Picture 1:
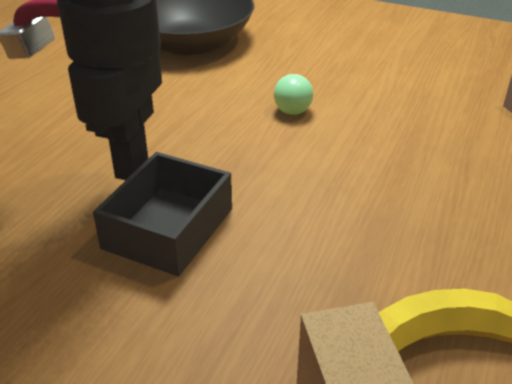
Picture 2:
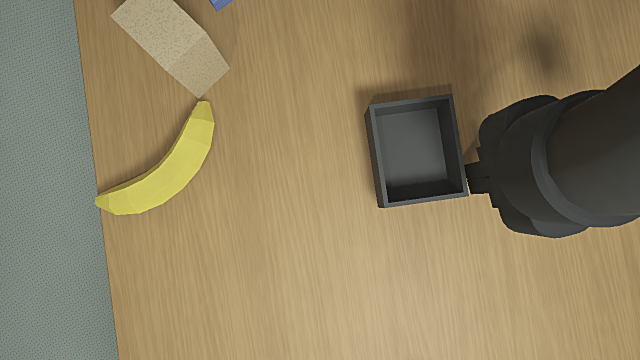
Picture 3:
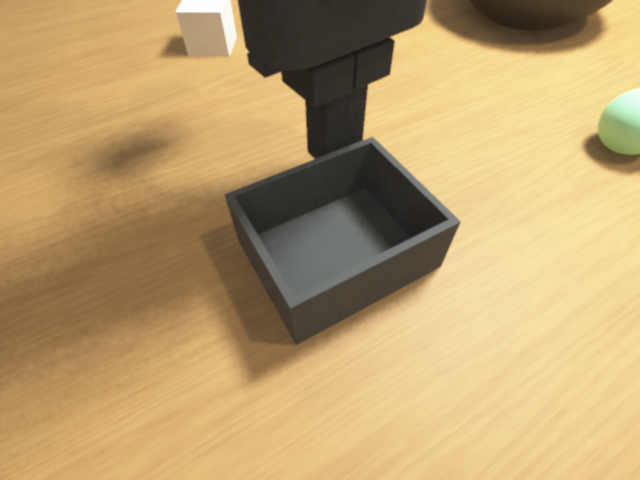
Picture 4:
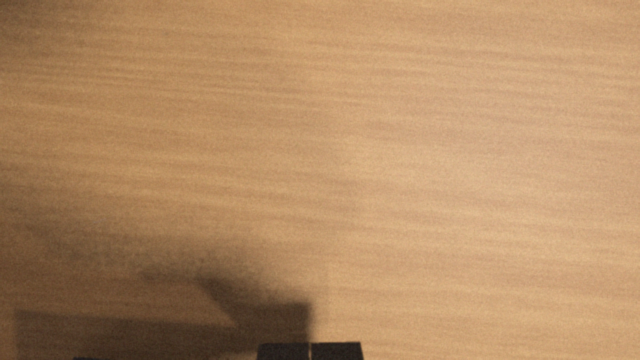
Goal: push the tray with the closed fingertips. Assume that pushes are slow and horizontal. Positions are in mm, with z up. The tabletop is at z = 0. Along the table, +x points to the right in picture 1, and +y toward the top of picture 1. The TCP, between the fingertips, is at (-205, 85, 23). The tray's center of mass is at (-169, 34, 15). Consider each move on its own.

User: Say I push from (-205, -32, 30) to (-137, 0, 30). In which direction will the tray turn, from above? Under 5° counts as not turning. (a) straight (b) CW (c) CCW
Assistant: c

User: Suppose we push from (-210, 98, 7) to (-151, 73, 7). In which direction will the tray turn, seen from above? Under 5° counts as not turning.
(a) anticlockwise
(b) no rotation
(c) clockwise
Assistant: c

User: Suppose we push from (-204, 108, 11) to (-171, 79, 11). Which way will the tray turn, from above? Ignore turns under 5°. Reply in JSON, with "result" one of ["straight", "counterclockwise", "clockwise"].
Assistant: {"result": "clockwise"}
